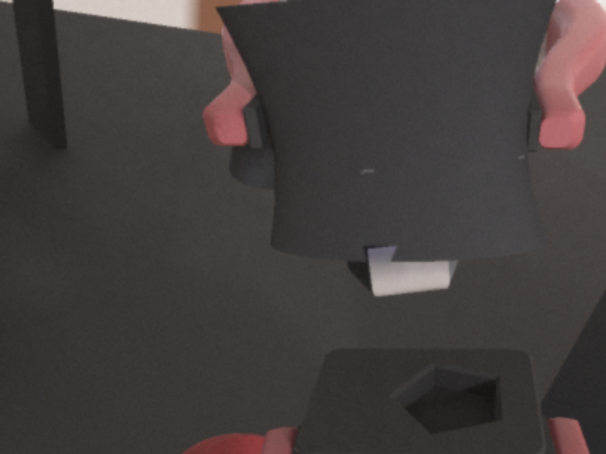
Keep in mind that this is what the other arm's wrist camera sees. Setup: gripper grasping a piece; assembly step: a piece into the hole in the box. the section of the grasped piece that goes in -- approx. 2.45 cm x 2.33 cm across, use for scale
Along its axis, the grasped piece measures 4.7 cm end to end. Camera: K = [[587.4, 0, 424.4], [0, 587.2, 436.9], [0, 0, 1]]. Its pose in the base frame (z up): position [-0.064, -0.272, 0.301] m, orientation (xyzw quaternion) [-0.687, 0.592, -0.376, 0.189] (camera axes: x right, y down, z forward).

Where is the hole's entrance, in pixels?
(450, 395)
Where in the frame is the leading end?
(406, 273)
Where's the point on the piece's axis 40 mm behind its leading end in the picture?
(386, 46)
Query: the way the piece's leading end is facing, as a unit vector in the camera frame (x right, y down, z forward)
[0.07, 0.79, 0.61]
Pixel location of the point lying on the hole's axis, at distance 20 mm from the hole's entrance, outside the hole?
(450, 321)
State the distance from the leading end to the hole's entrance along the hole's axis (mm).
28.2 mm
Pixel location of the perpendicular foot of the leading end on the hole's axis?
(450, 286)
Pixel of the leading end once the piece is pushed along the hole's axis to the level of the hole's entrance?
(412, 380)
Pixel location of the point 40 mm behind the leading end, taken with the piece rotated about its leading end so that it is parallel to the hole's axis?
(395, 48)
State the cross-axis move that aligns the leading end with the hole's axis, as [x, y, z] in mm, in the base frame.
[-5.9, -8.7, 2.9]
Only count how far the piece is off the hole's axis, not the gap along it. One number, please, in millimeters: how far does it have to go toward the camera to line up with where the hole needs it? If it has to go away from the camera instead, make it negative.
+6.1 mm
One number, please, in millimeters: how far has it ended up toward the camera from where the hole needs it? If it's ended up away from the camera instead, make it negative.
-6.1 mm
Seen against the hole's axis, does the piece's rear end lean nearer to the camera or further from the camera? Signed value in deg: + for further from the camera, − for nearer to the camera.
4
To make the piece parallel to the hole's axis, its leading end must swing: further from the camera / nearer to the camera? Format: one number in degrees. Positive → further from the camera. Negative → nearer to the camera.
4
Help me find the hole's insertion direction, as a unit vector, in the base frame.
[0.00, -0.32, -0.95]
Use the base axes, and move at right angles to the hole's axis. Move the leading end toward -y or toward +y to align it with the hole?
-y
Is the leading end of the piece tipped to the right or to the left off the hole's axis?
Right
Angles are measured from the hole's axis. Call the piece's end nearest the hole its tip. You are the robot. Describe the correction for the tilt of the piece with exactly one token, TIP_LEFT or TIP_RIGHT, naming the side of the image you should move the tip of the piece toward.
TIP_LEFT
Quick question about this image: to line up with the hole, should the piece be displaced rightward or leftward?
It should be displaced rightward.
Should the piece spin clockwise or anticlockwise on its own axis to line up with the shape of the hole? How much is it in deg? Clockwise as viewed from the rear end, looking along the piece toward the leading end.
Anticlockwise, 8°
